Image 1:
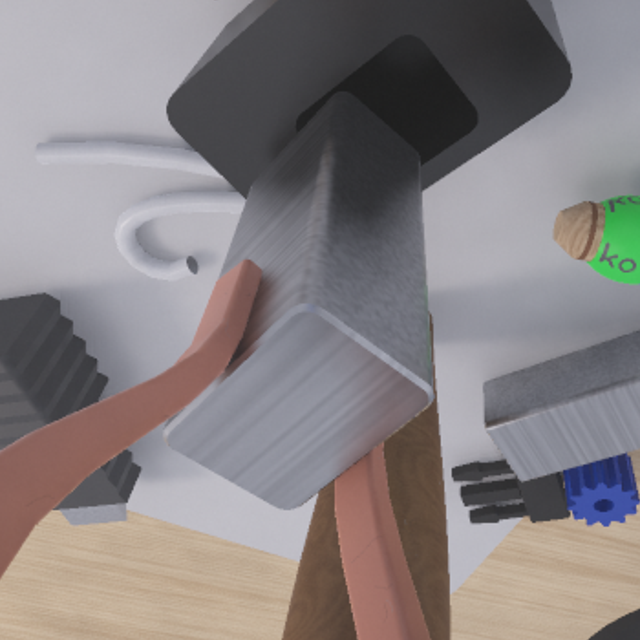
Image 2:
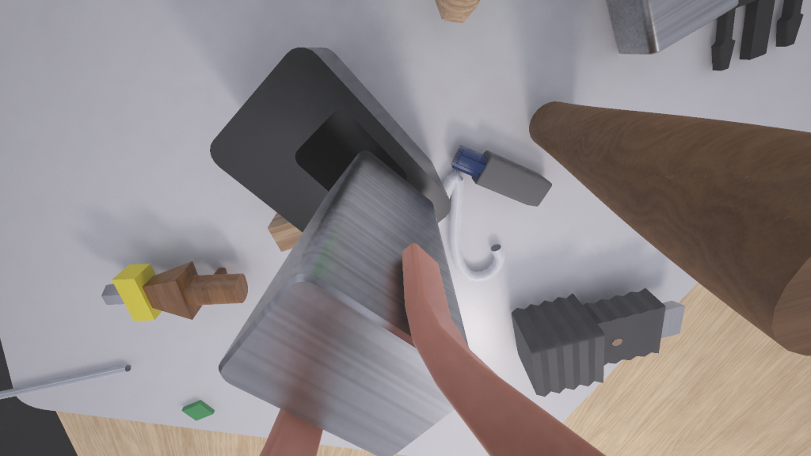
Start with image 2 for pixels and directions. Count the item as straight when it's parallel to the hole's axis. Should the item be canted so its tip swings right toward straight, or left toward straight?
Left

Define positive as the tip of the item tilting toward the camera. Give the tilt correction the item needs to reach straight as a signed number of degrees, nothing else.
3

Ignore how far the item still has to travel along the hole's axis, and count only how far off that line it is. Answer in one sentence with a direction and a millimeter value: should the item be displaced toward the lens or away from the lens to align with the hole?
It should be displaced 9.6 mm toward the lens.

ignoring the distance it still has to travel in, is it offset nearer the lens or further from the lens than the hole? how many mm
further from the lens, 9.6 mm

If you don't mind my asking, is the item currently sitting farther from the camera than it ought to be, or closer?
farther

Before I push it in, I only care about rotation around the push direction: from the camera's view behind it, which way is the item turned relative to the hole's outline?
Counterclockwise

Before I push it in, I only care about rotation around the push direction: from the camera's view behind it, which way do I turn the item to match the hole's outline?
Clockwise

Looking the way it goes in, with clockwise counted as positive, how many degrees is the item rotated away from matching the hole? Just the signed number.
-8

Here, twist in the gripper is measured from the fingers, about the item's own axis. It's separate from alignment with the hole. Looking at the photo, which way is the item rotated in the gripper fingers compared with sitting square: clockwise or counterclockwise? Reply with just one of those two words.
counterclockwise

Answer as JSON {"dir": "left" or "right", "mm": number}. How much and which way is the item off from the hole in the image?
{"dir": "right", "mm": 12.0}

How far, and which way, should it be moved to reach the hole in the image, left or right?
12.0 mm left
